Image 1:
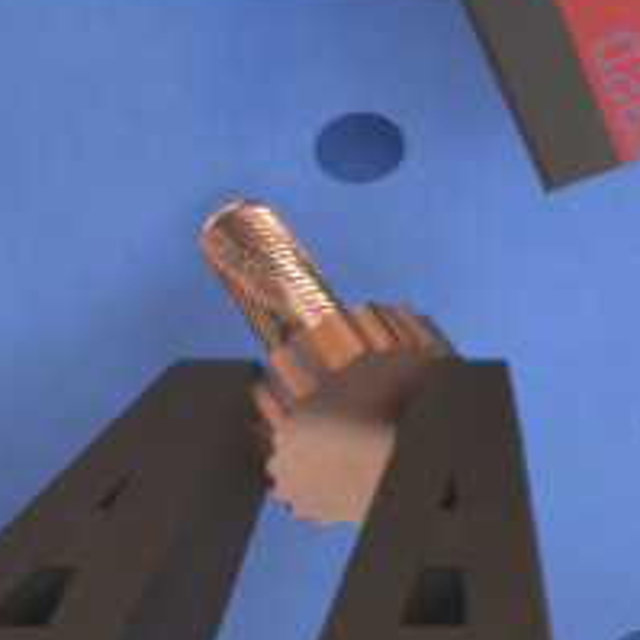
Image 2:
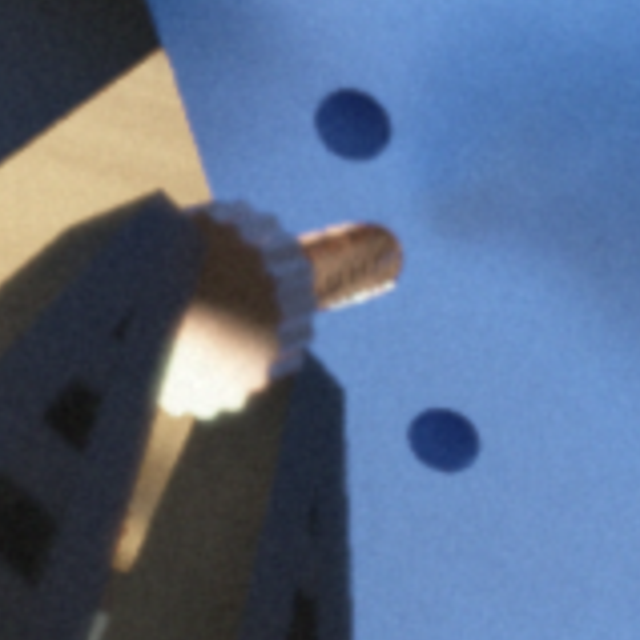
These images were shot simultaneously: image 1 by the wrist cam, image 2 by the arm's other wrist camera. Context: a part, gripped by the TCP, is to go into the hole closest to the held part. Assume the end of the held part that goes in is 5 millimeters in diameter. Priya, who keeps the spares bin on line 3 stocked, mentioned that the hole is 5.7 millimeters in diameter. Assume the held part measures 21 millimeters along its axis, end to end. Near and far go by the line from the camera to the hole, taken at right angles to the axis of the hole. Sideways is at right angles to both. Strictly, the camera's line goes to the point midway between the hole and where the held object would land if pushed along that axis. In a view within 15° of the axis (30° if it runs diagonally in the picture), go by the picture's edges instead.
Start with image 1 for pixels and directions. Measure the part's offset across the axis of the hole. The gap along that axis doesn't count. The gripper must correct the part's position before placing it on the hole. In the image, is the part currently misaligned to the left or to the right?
To the left
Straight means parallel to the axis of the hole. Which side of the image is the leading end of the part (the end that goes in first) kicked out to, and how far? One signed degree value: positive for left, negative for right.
19°
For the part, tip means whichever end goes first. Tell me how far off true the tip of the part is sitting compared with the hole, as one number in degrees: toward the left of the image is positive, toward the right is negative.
19°
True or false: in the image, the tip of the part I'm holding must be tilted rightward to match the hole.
True
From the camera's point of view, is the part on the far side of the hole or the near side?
The far side
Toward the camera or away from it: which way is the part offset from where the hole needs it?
Away
